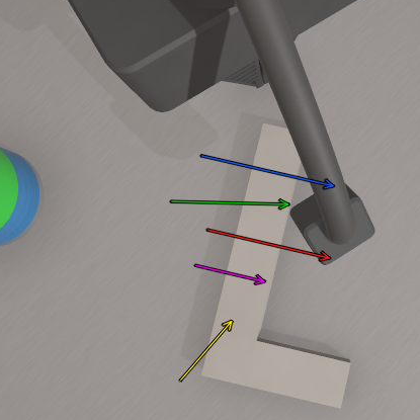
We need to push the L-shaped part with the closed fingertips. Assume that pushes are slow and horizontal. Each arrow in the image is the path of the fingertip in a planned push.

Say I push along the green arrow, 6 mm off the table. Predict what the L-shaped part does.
It slides, and turns clockwise by about 20° (seen from above).

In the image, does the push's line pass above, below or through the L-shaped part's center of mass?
Above it

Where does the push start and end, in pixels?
From (171, 201) to (288, 204)
